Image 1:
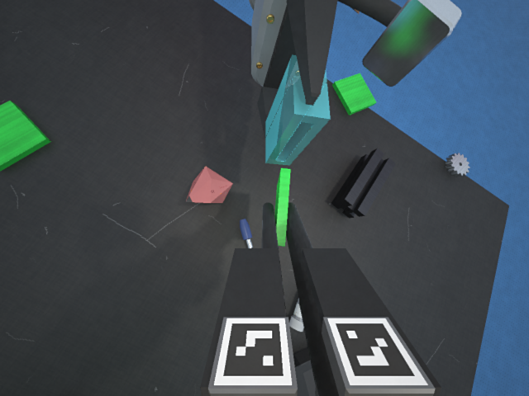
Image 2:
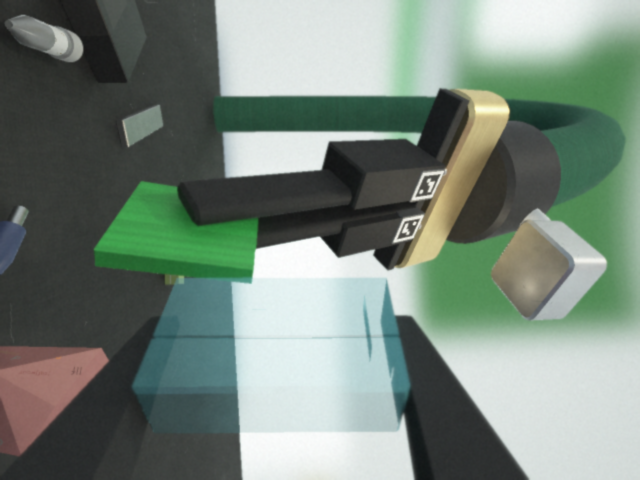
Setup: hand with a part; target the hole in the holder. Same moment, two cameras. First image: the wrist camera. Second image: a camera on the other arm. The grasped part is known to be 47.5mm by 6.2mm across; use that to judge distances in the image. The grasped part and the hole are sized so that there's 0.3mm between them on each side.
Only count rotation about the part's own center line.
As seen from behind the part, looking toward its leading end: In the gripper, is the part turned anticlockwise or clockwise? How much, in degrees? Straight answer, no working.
0 degrees

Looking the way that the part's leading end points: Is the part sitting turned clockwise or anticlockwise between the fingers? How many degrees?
0 degrees

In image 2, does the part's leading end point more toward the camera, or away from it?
Toward
